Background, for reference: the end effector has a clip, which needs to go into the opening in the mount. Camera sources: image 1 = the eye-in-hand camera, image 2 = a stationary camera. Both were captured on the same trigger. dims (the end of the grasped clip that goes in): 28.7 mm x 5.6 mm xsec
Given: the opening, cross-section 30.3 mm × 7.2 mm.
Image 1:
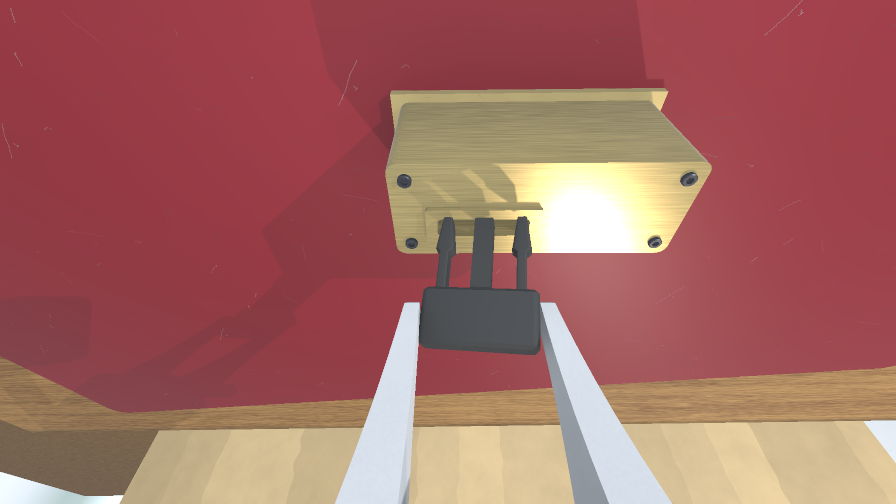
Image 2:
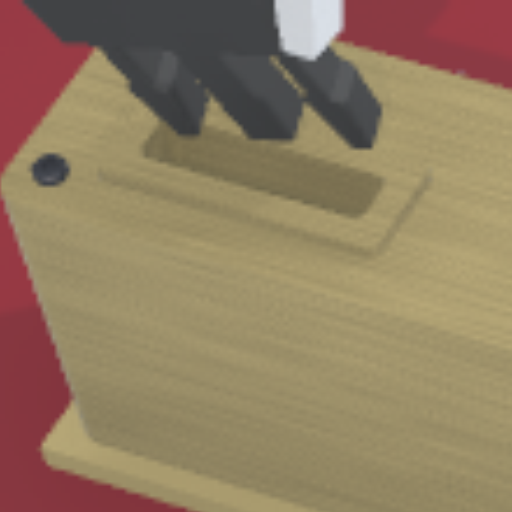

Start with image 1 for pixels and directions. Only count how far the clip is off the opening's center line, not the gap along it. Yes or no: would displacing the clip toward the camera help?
No

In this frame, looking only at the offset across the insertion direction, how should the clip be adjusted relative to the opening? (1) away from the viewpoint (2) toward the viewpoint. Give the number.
1

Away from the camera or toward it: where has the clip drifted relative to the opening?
Toward it

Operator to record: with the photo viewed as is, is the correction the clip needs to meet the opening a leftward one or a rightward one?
Leftward

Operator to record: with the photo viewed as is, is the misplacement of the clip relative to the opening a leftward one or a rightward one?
Rightward

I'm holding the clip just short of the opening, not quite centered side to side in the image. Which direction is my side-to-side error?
Rightward.

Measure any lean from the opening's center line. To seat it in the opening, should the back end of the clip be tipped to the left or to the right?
right

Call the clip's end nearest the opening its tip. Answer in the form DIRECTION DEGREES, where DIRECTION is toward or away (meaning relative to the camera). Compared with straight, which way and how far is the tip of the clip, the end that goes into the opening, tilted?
toward 18

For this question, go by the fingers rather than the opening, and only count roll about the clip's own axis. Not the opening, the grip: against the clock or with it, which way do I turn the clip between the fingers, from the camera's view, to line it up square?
with

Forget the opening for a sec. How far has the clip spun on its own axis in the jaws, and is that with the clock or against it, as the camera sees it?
10 degrees against the clock

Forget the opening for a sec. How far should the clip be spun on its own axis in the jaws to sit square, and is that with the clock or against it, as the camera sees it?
10 degrees with the clock

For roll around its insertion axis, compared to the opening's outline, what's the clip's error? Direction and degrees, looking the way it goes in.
Counterclockwise 9°
